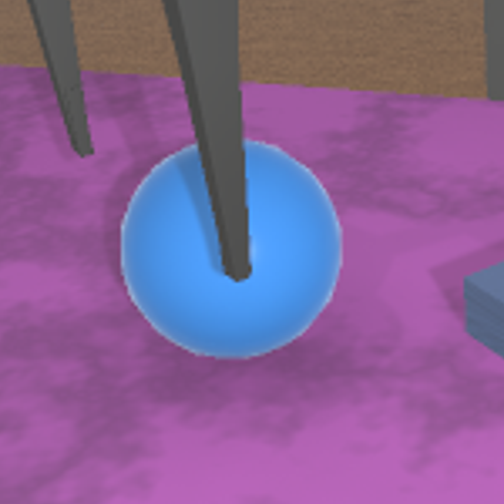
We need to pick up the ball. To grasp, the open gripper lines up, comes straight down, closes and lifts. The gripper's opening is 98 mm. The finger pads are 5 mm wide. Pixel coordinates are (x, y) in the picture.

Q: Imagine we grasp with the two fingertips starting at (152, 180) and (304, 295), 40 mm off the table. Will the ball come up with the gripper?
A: Yes.
